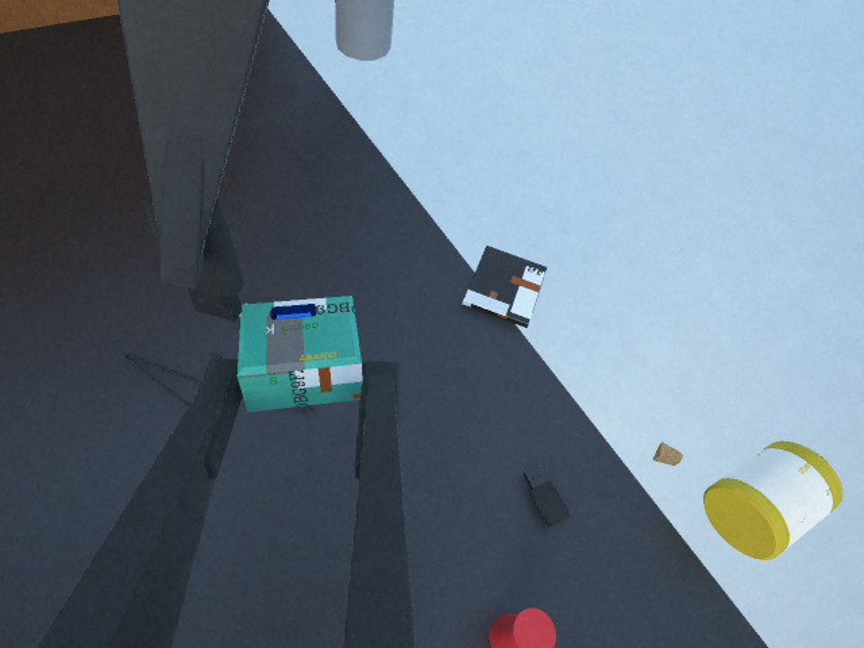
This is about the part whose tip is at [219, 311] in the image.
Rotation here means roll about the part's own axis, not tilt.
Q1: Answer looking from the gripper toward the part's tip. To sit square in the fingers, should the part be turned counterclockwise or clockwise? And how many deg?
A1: Counterclockwise, 26.2°

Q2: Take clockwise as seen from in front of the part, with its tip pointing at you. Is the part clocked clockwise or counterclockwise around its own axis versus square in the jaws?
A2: Counterclockwise

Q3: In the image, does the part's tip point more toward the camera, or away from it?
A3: Away
